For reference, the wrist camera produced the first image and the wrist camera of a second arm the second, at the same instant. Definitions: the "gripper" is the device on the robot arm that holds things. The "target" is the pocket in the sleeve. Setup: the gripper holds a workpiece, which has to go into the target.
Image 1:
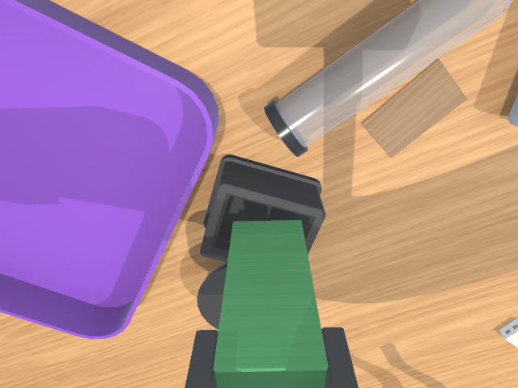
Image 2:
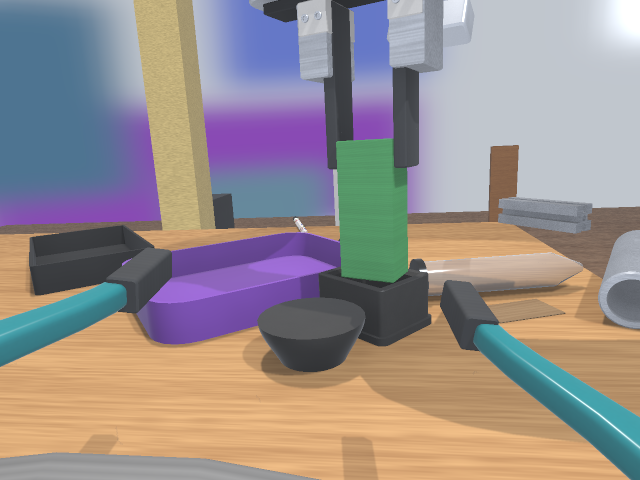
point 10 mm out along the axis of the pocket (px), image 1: (260, 247)
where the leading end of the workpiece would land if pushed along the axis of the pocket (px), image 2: (375, 275)
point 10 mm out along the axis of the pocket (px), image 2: (371, 257)
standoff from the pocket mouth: 0.4 mm
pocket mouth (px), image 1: (261, 234)

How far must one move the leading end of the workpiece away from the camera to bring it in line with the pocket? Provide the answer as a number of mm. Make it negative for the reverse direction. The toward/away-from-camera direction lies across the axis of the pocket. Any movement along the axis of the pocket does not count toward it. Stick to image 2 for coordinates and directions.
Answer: 4.0

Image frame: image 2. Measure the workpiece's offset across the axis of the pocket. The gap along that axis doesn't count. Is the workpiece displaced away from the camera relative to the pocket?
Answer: No

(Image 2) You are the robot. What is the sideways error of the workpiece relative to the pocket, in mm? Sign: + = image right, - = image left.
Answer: +1.7 mm

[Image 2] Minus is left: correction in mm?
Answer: -1.7 mm
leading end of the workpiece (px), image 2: (375, 274)
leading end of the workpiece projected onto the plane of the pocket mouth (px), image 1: (267, 239)
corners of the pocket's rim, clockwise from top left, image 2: (330, 273), (365, 262), (415, 273), (380, 286)
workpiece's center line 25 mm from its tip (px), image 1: (268, 273)

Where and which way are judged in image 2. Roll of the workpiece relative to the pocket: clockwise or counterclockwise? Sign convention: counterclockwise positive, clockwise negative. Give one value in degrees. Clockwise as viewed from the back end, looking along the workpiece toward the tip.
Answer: 19

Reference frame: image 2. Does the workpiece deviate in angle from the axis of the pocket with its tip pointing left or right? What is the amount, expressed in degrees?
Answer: 0 degrees
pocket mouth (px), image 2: (372, 273)
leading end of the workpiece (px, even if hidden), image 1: (267, 240)

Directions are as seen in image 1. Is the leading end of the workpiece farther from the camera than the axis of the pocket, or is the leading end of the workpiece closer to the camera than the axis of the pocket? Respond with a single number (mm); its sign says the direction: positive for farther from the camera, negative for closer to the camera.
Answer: 2.9

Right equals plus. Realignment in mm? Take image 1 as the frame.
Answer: -3.2 mm

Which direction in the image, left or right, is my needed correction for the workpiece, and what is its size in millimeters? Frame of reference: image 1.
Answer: Left, 3.2 mm
